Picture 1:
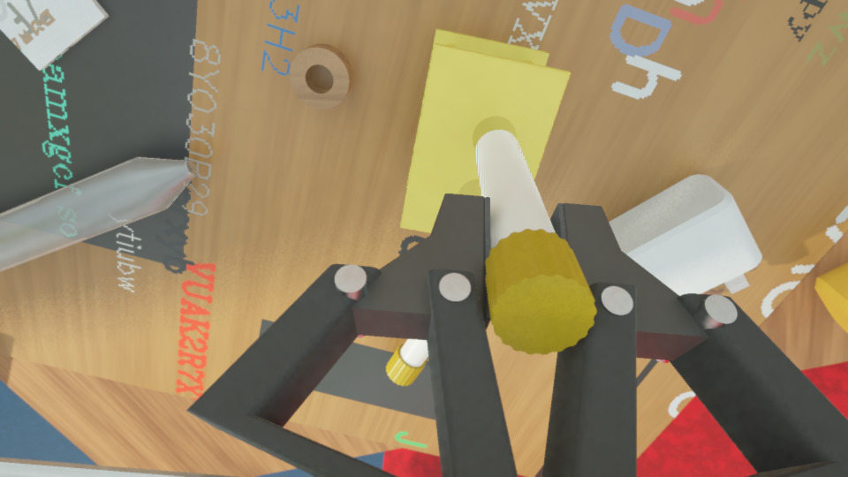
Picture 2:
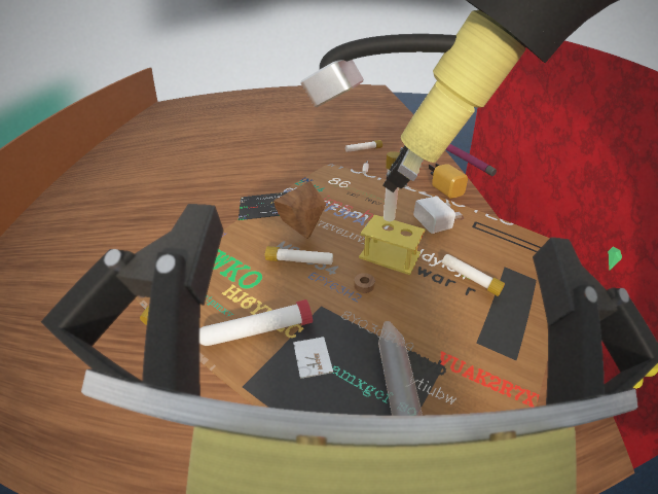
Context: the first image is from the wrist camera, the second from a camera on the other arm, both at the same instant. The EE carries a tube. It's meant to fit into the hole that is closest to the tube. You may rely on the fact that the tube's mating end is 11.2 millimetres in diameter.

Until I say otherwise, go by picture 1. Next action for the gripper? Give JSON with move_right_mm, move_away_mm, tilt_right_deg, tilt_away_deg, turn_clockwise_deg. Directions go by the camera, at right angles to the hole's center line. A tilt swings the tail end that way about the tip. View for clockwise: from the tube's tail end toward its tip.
{"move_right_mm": 0.2, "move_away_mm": 0.2, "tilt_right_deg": 0, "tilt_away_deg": 0, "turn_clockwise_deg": 0}
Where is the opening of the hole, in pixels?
(494, 137)
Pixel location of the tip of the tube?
(497, 150)
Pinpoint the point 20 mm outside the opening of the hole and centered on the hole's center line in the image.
(502, 165)
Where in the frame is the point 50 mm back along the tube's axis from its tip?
(526, 257)
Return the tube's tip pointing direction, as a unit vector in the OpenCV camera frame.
[0.04, -0.51, 0.86]
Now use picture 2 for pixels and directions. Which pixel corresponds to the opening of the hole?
(388, 227)
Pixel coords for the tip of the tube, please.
(388, 218)
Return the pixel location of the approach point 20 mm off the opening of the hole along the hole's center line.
(390, 209)
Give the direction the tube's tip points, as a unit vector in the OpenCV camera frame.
[0.02, 0.78, 0.63]
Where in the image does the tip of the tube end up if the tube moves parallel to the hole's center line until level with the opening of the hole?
(387, 227)
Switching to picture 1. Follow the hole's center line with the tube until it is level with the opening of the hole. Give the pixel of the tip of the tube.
(493, 137)
